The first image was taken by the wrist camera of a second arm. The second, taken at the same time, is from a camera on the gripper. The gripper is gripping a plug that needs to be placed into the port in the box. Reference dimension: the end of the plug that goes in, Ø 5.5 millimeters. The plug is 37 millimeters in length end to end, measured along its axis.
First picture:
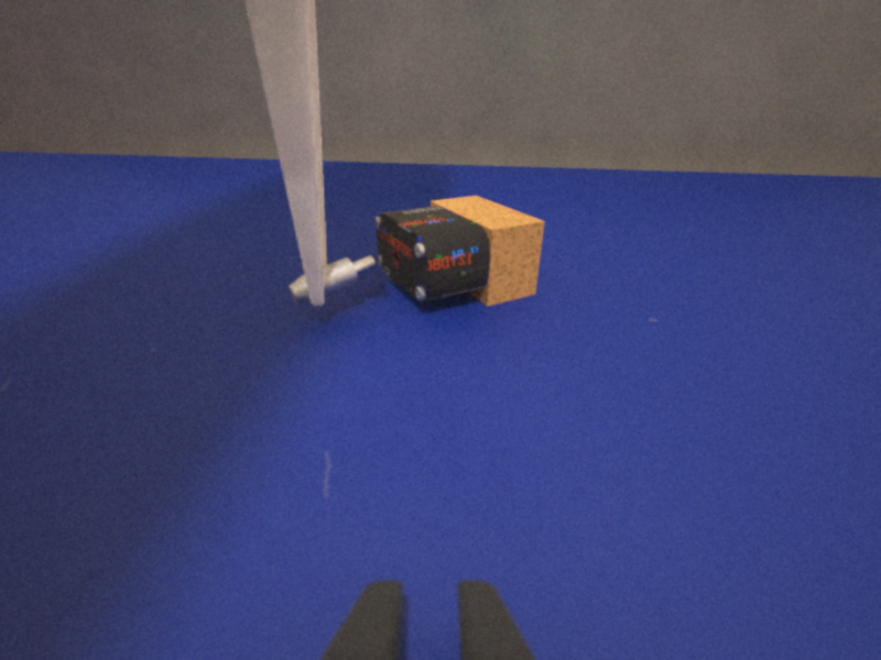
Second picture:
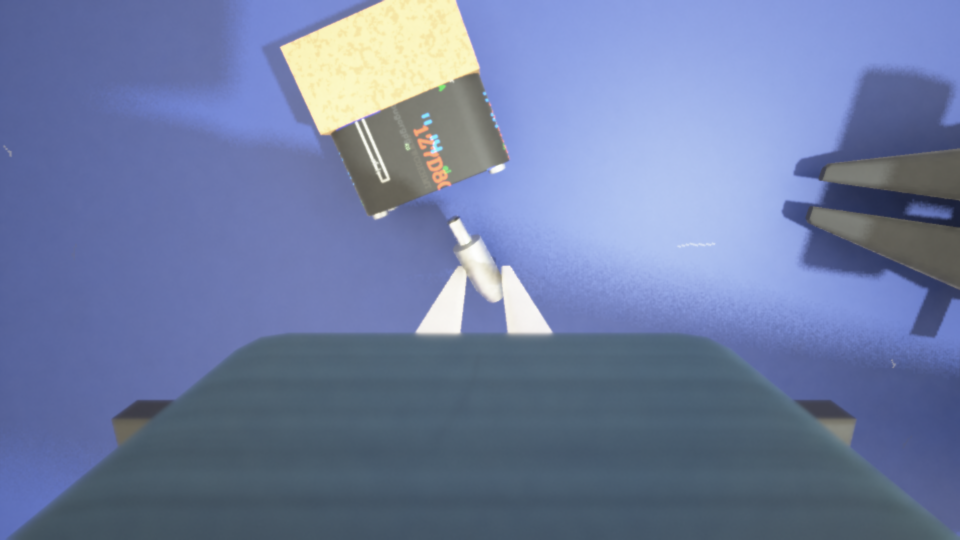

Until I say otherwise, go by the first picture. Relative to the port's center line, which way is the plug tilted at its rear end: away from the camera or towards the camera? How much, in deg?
2 degrees towards

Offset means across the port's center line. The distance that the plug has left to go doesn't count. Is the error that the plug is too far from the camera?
No

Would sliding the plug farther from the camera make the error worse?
No

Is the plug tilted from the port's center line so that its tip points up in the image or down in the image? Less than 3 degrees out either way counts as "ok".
up

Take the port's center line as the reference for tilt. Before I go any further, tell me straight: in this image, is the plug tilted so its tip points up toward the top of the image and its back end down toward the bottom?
Yes

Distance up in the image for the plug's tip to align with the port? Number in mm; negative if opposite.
-0.8

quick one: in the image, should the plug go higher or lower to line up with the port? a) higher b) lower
b

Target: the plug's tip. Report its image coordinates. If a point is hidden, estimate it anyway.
[374, 260]

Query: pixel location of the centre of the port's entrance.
[396, 258]

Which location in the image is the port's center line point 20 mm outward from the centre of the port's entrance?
[353, 266]

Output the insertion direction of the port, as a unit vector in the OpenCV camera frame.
[0.88, -0.23, 0.42]

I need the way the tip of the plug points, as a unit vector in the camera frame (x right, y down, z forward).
[0.81, -0.43, 0.40]

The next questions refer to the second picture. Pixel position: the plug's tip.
[452, 218]

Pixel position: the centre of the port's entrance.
[430, 190]

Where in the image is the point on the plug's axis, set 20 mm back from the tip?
[477, 262]

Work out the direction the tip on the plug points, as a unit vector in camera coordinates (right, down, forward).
[-0.45, -0.79, -0.41]

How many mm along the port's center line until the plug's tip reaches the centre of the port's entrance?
12.0 mm

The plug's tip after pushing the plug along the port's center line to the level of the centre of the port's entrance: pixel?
[439, 187]

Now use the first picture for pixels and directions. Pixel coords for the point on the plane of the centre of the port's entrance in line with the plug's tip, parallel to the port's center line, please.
[399, 256]

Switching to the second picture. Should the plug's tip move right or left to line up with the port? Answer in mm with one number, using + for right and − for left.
-3.7

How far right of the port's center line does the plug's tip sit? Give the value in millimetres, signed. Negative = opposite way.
3.7
